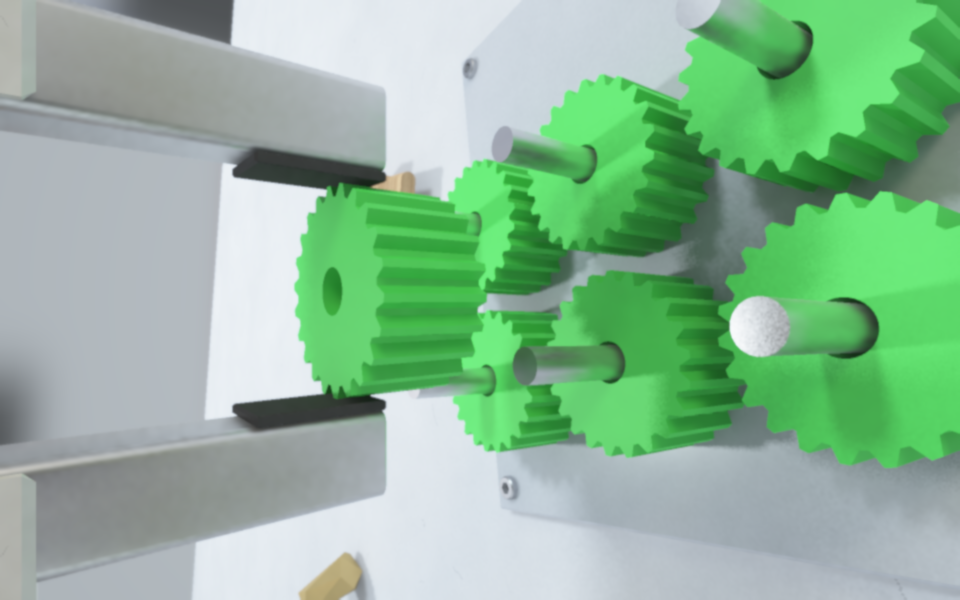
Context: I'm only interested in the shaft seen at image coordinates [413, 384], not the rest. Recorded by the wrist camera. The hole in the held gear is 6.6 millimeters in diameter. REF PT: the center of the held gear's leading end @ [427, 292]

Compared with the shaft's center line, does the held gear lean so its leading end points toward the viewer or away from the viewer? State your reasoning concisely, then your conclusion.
If it were straight, the held gear would be seen about 61° from end-on
It's seen about 57° from end-on
Its tail end leans 61 - 57 = 4° toward the viewer, so its leading end points away from the viewer
So: Away
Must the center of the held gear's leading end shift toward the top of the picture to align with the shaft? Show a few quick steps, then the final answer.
Leading end at [427, 292], shaft at [413, 384]
Gap along the axis ≈ 7.6 mm
Pushed straight on, it lands at [468, 294]
Its miss has a component of 89.1 px toward the top of the picture
Scale that way ≈ 5.76 px/mm
Offset = 89.1 / 5.76 = 15.5 mm
So: No
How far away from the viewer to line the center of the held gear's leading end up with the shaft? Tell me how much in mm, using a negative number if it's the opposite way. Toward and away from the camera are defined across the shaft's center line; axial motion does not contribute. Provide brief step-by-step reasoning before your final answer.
Leading end at [427, 292], shaft at [413, 384]
Gap along the axis ≈ 7.6 mm
Pushed straight on, it lands at [468, 294]
Its miss has a component of 55.8 px toward the viewer
Scale that way ≈ 2.9 px/mm
Offset = 55.8 / 2.9 = 19.2 mm
So: 19.2
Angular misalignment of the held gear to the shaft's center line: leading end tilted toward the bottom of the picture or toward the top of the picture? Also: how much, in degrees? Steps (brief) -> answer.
Leading end at [427, 292]
10 mm back along its center line: [367, 291]
If it were straight, that would be at [365, 289]
The difference has a component of 2.9 px toward the bottom of the picture
At about 7.03 px/mm, that's 2.9 / 7.03 = 0.4 mm
Its tail end leans asin(0.4 / 10) = 2° that way, so its leading end points toward the top of the picture
So: Up, 2°
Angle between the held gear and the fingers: 0°
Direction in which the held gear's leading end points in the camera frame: [0.78, 0.00, 0.62]
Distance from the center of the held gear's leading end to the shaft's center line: 24.6 mm
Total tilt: 5°
